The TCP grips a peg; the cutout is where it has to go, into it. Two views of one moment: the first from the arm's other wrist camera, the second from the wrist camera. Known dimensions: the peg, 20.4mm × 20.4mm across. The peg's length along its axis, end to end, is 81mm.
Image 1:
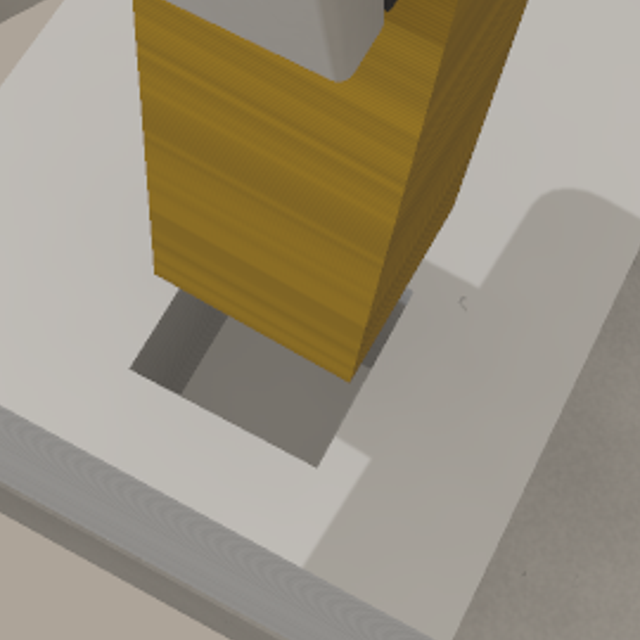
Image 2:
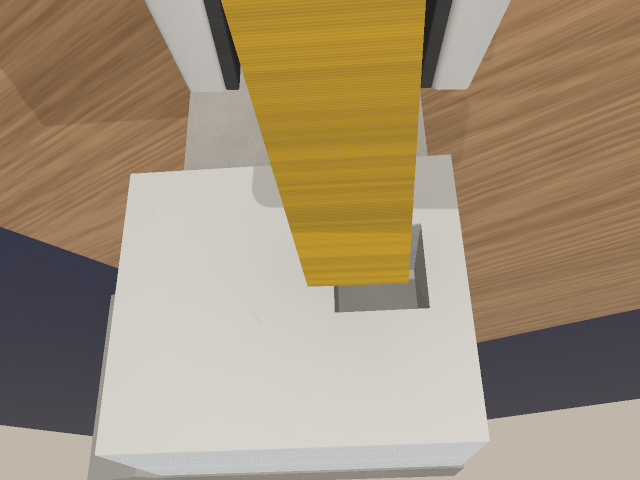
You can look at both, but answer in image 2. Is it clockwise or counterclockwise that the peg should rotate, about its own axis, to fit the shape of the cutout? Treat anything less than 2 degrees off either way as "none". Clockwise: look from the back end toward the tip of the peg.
none
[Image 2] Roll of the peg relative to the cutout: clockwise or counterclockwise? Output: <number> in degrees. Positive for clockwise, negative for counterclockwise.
+1.5
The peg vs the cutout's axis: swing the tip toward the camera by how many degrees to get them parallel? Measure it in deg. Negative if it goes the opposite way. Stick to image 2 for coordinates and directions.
-1.4
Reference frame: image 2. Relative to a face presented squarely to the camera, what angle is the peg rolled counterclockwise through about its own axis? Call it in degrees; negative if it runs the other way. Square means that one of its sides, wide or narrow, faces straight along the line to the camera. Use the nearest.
-4.2
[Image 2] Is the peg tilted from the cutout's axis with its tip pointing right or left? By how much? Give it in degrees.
Right, 1.5 degrees
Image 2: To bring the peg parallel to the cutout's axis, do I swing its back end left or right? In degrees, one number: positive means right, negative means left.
+1.5
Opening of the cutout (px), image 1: (274, 329)
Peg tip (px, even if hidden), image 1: (306, 245)
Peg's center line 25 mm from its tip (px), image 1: (326, 113)
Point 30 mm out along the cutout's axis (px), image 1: (277, 199)
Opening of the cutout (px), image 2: (379, 266)
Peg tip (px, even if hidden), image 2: (356, 242)
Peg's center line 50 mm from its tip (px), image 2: (339, 84)
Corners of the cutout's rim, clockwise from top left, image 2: (331, 228), (421, 223), (429, 308), (334, 312)
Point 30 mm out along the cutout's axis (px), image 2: (380, 203)
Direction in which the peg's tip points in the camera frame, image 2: [0.10, 0.46, 0.88]
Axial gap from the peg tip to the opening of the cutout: 12.0 mm
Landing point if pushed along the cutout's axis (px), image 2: (358, 265)
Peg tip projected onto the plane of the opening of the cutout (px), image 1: (302, 293)
